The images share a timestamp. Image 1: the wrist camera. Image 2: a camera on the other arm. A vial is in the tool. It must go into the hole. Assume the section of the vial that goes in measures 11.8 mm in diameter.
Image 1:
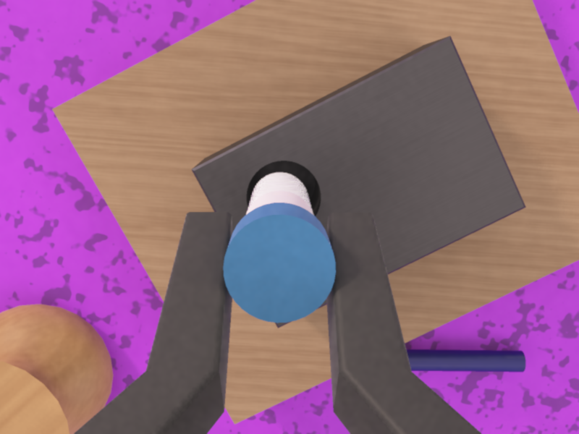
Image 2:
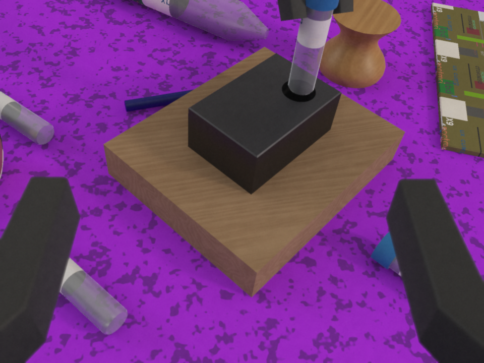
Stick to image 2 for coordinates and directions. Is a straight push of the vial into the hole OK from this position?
Yes. It's lined up and straight, so slide it straight in.
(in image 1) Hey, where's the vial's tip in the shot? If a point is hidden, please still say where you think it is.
(279, 200)
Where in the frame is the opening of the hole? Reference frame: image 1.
(283, 197)
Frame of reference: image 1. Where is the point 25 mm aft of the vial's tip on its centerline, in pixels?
(279, 225)
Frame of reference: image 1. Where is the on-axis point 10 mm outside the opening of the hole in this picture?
(283, 206)
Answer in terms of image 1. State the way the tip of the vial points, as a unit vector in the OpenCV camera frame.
[-0.01, -0.20, 0.98]
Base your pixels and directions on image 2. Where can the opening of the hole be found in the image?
(298, 90)
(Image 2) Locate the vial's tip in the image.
(300, 87)
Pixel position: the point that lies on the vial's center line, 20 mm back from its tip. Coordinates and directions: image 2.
(308, 50)
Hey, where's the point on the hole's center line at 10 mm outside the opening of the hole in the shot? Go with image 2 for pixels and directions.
(302, 72)
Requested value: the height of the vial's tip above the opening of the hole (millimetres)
1.5
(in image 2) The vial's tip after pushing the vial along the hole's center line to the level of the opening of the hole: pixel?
(300, 90)
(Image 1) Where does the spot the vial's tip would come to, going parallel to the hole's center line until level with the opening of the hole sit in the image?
(280, 198)
